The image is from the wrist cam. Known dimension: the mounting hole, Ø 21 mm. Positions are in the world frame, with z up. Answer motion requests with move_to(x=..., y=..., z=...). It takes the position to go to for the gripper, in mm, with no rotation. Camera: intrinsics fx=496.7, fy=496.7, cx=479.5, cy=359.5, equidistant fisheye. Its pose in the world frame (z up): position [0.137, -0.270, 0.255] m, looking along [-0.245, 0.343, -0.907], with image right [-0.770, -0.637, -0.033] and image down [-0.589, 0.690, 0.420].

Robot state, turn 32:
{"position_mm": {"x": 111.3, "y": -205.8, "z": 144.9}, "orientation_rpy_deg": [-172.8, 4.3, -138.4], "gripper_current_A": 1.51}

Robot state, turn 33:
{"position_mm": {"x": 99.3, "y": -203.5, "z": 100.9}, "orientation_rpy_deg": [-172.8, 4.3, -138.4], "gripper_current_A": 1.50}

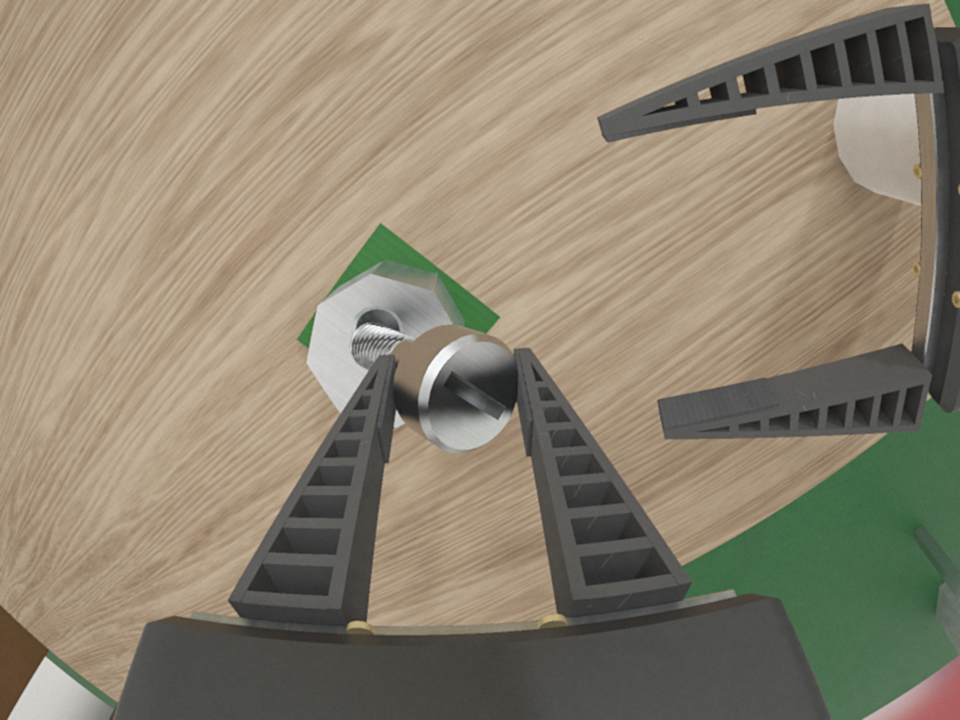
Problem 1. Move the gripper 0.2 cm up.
move_to(x=99.3, y=-203.5, z=102.9)

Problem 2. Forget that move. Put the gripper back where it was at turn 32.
move_to(x=111.3, y=-205.8, z=144.9)

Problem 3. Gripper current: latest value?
1.50 A
